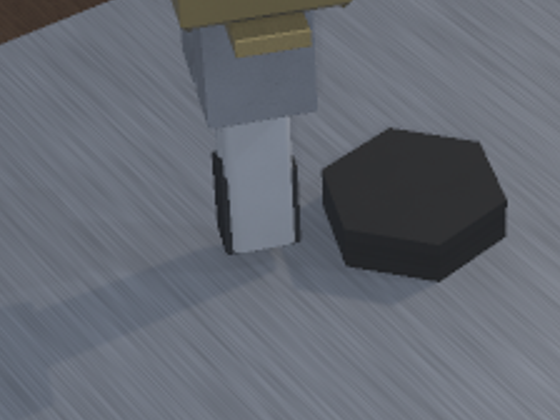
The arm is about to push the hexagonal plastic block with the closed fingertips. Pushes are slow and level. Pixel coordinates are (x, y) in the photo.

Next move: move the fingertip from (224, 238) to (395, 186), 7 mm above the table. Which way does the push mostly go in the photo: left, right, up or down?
right

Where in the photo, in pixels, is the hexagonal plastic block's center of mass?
(413, 203)

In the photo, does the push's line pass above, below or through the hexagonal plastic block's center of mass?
Above it

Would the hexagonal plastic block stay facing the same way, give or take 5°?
No.
